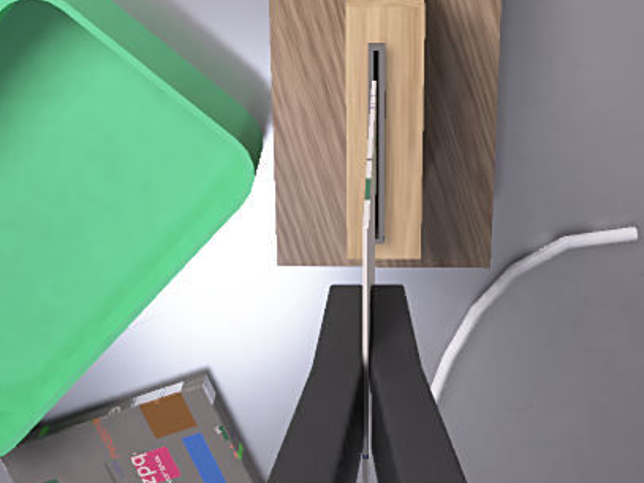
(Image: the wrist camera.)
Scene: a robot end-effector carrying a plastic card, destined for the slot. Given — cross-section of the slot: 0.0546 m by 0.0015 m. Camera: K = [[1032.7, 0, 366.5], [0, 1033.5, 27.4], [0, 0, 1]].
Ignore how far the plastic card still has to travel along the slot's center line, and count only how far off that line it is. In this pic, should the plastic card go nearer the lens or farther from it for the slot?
Farther
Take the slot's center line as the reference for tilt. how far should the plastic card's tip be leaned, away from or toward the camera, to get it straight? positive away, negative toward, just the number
-4.9°
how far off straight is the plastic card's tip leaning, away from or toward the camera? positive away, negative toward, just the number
+4.9°
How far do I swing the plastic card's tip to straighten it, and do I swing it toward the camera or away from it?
4.9°, toward the camera
